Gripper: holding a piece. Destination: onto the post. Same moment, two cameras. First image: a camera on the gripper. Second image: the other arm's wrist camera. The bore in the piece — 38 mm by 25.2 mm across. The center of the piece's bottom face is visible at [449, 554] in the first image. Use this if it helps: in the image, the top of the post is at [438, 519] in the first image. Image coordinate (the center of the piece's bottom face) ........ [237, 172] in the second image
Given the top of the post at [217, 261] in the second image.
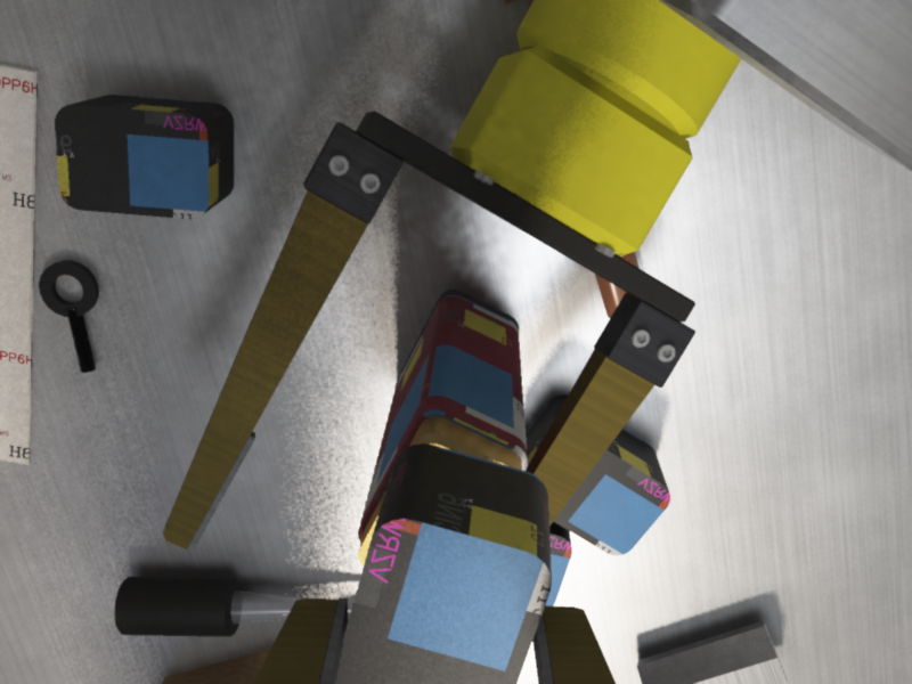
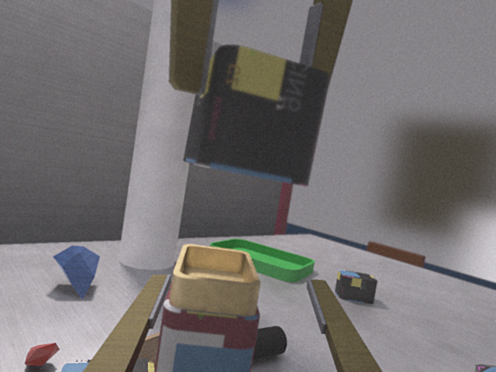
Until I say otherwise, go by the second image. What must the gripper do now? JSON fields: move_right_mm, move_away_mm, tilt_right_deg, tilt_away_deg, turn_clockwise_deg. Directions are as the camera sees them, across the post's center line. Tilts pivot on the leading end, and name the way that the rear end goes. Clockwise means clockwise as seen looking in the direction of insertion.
{"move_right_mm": -2.1, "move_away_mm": 10.9, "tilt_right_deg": -2, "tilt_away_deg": 0, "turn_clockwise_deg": 11}
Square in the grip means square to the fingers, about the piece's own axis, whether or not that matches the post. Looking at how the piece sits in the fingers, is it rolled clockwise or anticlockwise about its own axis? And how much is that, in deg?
13 degrees clockwise
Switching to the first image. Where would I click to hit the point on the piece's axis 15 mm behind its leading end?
[442, 600]
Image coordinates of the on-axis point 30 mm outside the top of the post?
[429, 601]
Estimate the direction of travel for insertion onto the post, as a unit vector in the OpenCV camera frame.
[0.04, -0.34, 0.94]
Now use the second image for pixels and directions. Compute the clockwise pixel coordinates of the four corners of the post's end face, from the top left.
[184, 243], [248, 251], [262, 287], [171, 276]
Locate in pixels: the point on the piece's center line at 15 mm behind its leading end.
[247, 121]
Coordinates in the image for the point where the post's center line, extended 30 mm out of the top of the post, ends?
[231, 170]
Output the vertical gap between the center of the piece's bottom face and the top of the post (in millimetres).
29.9
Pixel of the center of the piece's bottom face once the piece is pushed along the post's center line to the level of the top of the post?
[222, 273]
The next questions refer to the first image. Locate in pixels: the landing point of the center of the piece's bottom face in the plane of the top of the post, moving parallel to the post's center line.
[455, 477]
